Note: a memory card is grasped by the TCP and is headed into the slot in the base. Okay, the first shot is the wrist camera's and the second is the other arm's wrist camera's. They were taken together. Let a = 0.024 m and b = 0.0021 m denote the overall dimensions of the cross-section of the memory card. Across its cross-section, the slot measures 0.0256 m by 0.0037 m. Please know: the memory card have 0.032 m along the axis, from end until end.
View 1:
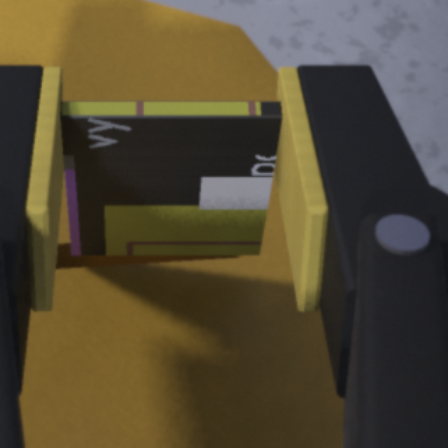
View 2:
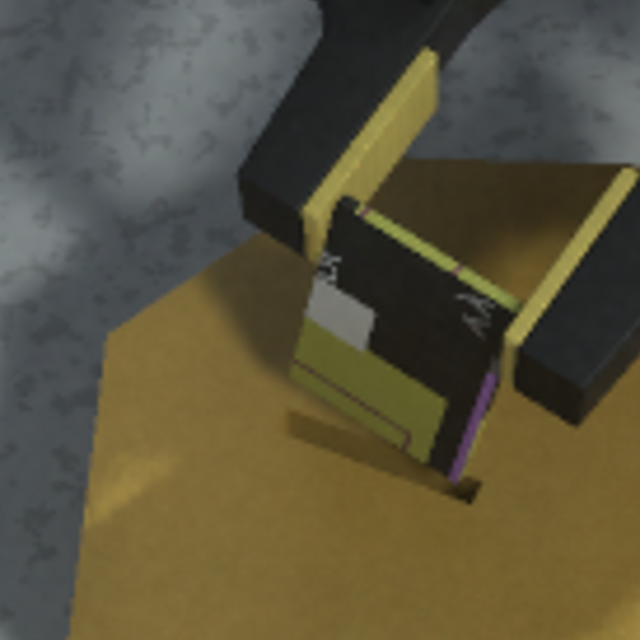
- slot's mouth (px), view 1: (151, 250)
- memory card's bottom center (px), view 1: (165, 248)
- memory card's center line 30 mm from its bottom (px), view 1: (170, 118)
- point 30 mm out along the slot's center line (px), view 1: (192, 108)
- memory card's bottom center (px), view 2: (376, 425)
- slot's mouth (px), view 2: (377, 455)
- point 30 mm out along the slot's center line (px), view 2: (383, 293)
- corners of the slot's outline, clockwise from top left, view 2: (287, 408), (483, 481), (471, 504), (274, 430)
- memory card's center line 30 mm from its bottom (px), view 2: (427, 265)
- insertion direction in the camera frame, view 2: [0.01, 0.61, 0.79]
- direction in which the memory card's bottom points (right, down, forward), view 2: [-0.15, 0.59, 0.79]
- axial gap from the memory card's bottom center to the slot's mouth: 3 mm
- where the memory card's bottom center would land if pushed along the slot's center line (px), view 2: (376, 442)
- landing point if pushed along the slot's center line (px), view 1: (161, 262)

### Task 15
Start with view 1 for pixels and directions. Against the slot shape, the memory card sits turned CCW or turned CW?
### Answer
CW

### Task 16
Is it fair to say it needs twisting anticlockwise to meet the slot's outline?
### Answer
Yes

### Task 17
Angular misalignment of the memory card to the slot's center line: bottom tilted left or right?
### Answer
right

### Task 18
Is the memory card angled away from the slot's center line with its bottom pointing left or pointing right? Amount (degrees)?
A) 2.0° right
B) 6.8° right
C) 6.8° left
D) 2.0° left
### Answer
B

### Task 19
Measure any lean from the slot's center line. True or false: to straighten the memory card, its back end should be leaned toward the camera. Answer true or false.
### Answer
false

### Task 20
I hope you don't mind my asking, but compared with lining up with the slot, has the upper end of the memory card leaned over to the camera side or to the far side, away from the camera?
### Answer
Camera side

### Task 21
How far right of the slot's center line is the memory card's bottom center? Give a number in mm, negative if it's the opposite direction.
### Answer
+2

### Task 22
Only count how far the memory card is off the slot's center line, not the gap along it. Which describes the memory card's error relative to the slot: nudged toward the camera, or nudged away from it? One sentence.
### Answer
It's nudged toward the camera.

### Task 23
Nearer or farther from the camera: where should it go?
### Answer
farther

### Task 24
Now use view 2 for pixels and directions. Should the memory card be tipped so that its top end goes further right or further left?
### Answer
left

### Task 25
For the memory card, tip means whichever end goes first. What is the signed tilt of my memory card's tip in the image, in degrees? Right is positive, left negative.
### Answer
-9.6°
